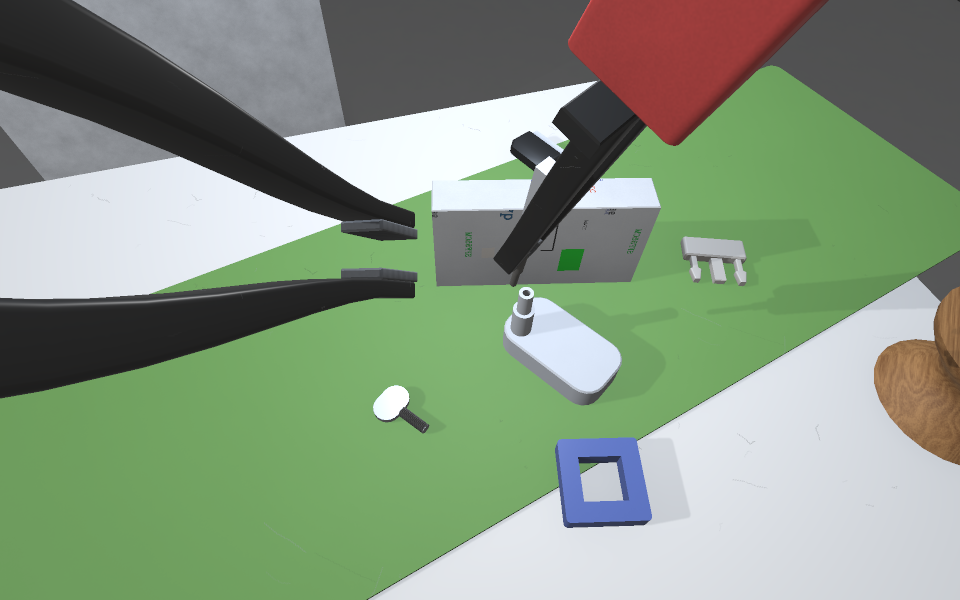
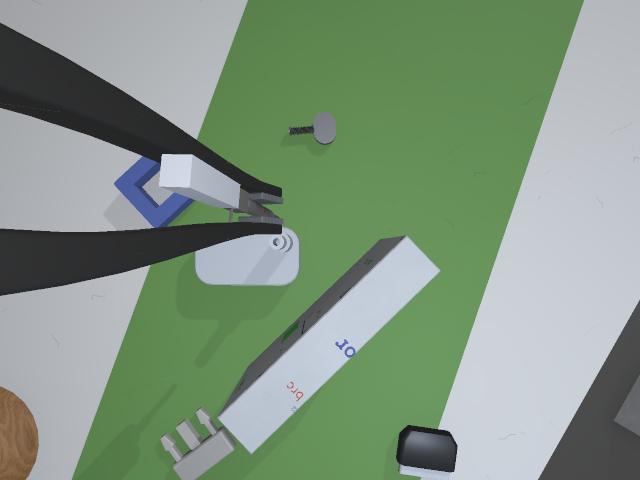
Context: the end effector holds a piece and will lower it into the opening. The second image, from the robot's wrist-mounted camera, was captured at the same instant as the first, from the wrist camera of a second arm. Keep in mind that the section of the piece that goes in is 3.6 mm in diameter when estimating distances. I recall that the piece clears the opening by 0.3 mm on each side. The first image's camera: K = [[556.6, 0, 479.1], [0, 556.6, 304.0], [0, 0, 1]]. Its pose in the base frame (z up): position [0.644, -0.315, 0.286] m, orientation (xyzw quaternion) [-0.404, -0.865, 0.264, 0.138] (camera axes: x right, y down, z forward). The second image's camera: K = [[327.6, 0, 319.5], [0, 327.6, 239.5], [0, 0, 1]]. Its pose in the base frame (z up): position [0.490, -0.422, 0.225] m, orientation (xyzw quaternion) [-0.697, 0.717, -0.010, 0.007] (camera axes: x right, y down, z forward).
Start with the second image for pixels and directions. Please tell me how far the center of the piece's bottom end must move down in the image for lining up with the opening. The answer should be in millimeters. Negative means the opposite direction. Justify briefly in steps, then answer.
Tip at [276, 219], opening at [276, 242]
Gap along the axis ≈ 16.1 mm
Pushed straight in, it lands at [280, 222]
Its miss has a component of 19.4 px up in the image
Scale that way ≈ 1.87 px/mm
Offset = 19.4 / 1.87 = 10.4 mm
=> 10.4
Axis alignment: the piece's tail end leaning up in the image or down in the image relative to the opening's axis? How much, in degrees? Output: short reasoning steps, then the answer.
Tip at [276, 219]
50 mm back along its center line: [236, 200]
If it were straight, that would be at [257, 207]
The difference has a component of 7.0 px up in the image
At about 2.99 px/mm, that's 7.0 / 2.99 = 2.3 mm
Its tail end leans asin(2.3 / 50) = 3° that way, so its tip points down in the image
=> 3 degrees up
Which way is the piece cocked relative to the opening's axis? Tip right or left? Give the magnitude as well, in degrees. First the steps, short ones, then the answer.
Tip at [276, 219]
50 mm back along its center line: [236, 200]
If it were straight, that would be at [257, 207]
The difference has a component of 21.5 px left
At about 3.0 px/mm, that's 21.5 / 3.0 = 7.2 mm
Its tail end leans asin(7.2 / 50) = 8° that way, so its tip points right
=> 8 degrees right
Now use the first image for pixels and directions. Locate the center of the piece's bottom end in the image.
[513, 284]
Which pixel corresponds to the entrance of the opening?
[526, 293]
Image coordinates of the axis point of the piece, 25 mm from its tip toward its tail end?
[521, 257]
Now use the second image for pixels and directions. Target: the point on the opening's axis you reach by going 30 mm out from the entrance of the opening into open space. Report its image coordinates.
[267, 240]
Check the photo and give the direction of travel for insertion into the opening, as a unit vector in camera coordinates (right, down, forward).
[0.00, 0.02, 1.00]
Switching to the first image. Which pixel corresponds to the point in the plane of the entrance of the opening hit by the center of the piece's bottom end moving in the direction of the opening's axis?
[510, 302]
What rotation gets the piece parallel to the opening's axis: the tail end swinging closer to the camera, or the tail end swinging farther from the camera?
Farther
